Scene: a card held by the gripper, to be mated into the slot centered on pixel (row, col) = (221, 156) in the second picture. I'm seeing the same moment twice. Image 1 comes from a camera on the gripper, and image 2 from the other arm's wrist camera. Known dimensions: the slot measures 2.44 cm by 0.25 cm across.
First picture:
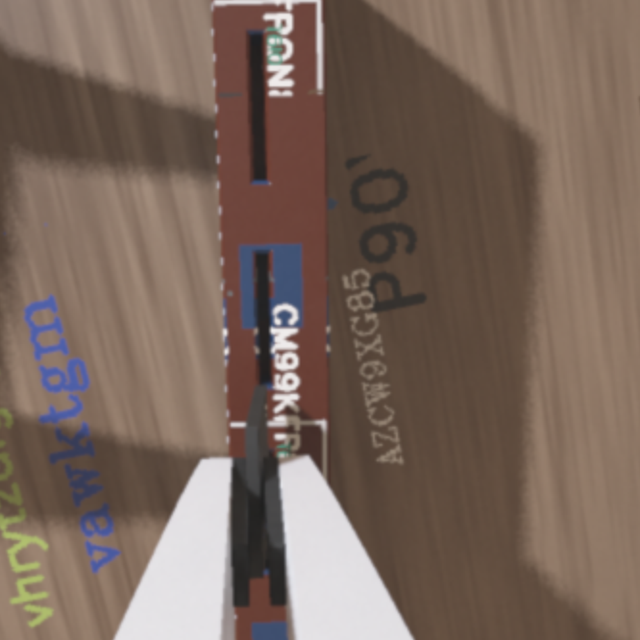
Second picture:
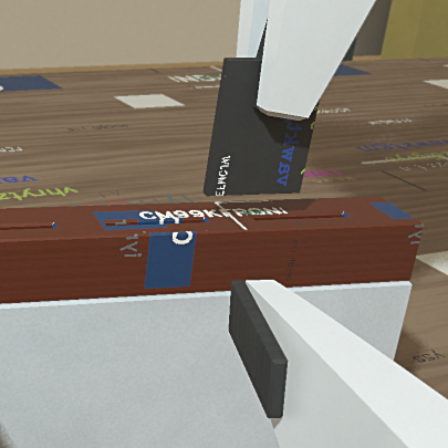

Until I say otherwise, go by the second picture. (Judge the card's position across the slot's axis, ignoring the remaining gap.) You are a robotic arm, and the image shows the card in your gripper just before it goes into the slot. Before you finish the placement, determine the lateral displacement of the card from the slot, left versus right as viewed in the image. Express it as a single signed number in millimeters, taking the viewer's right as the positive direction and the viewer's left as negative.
+21.0 mm
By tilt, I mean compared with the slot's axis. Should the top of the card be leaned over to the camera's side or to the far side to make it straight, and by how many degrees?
To the far side, 3 degrees.
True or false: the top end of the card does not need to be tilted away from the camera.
False
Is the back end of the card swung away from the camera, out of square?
No
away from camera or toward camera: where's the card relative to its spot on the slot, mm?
away from camera, 8.6 mm
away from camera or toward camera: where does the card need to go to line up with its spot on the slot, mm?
toward camera, 8.6 mm
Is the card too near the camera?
No
